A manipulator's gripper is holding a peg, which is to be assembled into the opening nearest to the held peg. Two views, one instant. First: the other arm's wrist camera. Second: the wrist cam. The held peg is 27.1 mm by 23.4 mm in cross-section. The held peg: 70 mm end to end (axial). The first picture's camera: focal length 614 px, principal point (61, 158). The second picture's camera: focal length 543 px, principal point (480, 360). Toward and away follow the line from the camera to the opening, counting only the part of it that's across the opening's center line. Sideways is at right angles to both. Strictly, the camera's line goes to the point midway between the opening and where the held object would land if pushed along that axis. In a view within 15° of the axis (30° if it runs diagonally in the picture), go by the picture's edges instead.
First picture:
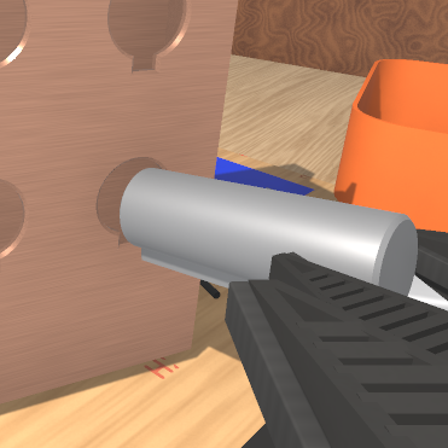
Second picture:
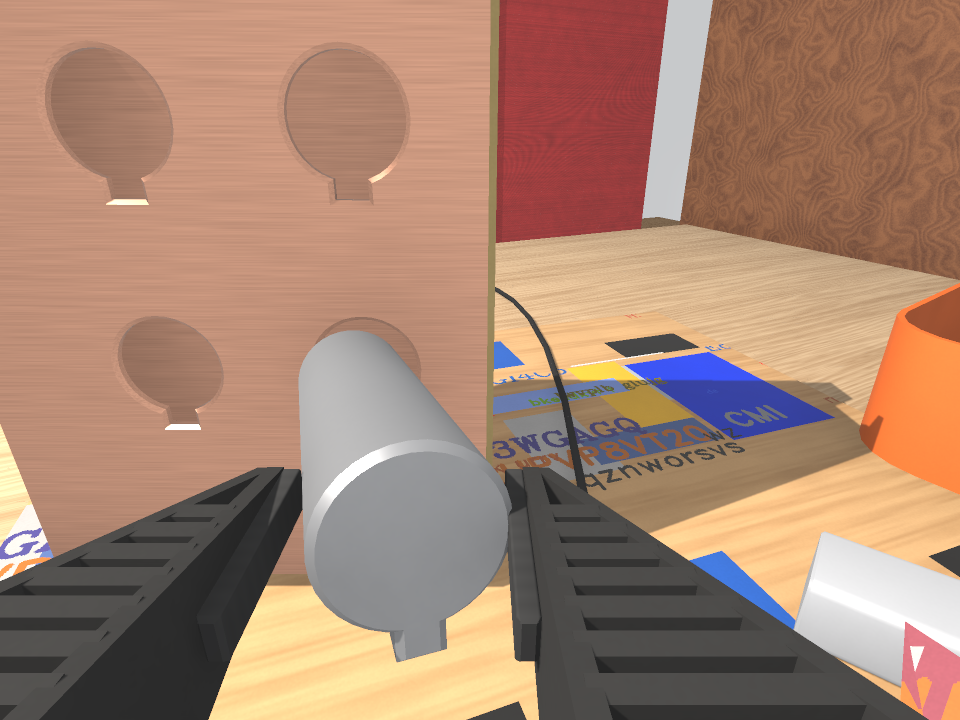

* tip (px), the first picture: (144, 206)
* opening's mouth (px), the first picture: (135, 197)
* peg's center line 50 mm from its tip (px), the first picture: (309, 247)
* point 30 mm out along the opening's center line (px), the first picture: (192, 243)
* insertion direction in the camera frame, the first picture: [-0.40, -0.35, 0.85]
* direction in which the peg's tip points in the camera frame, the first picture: [-0.67, -0.13, 0.73]
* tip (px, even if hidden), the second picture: (352, 380)
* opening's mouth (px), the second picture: (366, 369)
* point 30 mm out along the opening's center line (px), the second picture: (335, 434)
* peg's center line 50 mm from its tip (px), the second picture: (387, 470)
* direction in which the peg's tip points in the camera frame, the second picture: [-0.32, -0.22, 0.92]
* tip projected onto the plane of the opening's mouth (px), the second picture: (359, 366)
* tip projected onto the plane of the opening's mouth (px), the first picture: (130, 195)

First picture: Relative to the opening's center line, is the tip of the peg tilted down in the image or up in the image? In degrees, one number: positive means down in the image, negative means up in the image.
+19

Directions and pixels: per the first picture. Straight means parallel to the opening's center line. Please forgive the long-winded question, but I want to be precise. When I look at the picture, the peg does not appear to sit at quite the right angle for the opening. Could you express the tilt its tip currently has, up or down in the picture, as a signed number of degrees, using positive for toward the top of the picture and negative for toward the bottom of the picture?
-19°

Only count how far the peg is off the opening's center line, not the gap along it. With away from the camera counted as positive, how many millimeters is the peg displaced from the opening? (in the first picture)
-2 mm

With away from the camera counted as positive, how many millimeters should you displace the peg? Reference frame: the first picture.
2 mm

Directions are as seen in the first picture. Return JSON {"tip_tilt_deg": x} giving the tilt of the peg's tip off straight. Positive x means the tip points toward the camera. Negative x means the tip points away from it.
{"tip_tilt_deg": 8}

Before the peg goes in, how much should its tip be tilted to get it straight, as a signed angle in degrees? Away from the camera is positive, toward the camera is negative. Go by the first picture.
+8°

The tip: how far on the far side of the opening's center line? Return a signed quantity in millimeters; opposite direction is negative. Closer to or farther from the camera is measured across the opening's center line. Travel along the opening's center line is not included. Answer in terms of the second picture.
0
